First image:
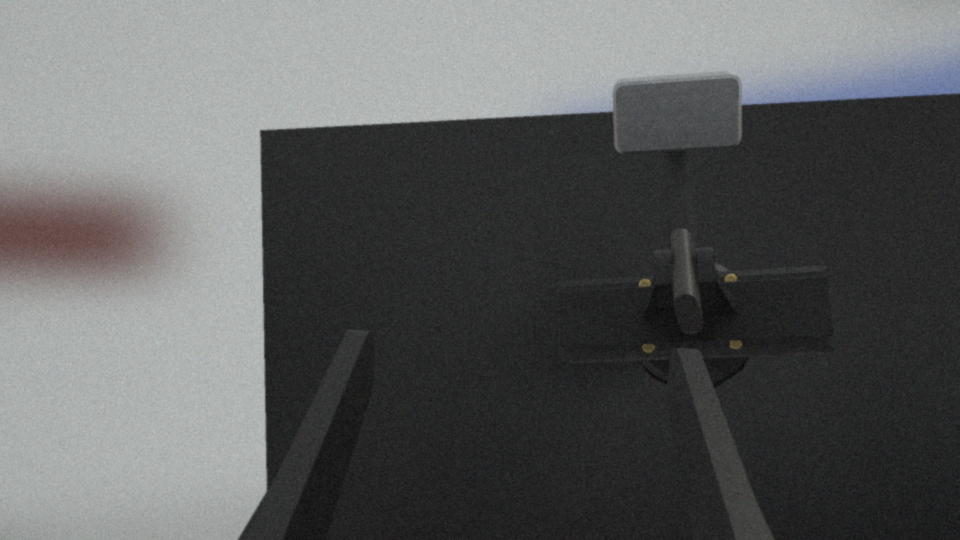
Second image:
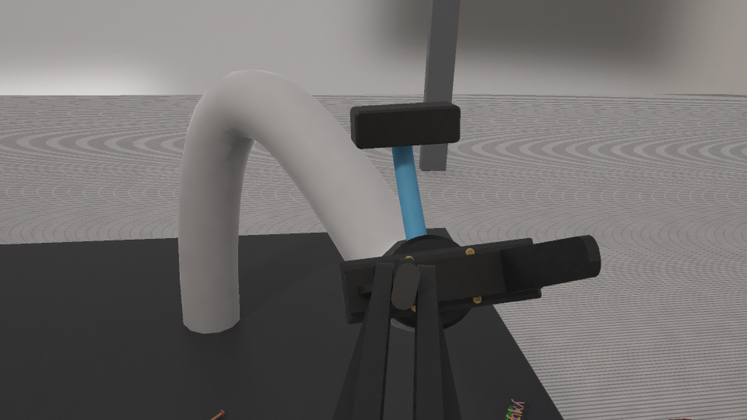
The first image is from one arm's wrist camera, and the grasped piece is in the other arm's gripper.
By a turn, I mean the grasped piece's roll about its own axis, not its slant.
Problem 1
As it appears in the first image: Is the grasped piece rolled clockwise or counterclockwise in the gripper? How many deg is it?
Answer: 10 deg counterclockwise
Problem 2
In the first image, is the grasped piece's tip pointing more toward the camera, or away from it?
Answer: toward
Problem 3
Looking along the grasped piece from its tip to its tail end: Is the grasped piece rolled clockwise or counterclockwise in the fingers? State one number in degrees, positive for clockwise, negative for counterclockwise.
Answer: -10
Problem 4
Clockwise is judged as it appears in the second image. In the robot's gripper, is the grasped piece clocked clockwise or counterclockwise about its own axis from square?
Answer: clockwise
